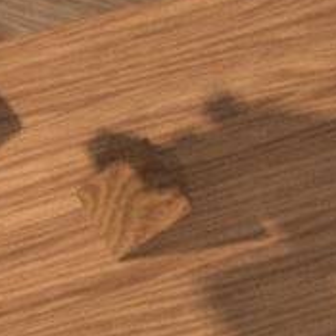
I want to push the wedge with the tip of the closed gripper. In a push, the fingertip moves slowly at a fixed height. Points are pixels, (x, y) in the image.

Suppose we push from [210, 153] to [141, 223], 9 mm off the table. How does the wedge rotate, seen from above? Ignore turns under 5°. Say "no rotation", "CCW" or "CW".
CW
